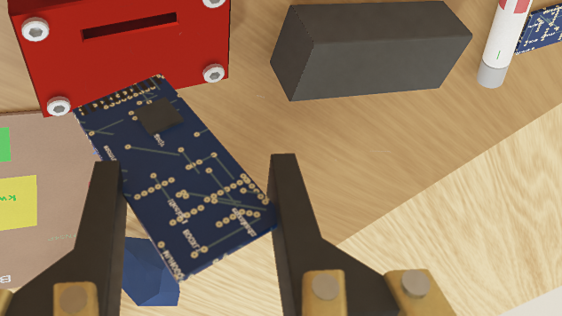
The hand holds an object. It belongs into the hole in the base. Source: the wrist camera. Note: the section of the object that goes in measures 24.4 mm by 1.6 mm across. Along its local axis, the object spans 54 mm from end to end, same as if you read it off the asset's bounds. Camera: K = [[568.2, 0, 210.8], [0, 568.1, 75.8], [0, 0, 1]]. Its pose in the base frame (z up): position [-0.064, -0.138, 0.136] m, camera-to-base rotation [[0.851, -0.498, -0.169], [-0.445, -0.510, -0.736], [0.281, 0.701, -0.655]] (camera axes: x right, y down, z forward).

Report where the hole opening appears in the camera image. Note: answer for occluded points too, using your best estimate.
(131, 27)

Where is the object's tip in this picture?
(117, 92)

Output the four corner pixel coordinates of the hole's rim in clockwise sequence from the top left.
(82, 31), (176, 13), (177, 23), (84, 41)

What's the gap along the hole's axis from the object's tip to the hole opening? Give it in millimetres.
22.3 mm

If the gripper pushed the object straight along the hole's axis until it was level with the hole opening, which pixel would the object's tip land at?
(103, 35)

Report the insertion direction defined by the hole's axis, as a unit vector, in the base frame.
[0.00, 0.00, -1.00]

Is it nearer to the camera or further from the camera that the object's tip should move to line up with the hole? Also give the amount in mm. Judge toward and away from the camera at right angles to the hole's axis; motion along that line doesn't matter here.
0.5 mm nearer

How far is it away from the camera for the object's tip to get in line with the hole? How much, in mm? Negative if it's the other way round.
-0.5

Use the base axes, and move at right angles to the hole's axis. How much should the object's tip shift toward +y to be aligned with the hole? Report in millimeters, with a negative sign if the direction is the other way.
-2.7

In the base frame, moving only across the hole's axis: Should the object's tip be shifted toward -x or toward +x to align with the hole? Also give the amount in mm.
7.3 mm +x

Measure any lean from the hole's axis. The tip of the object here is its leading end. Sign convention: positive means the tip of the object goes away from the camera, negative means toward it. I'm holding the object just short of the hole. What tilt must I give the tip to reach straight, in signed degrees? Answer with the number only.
-6

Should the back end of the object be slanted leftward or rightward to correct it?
It should be slanted leftward.

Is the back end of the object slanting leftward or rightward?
It slants rightward.

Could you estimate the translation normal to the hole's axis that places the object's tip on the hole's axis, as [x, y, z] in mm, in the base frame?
[7.3, -2.7, 0.0]
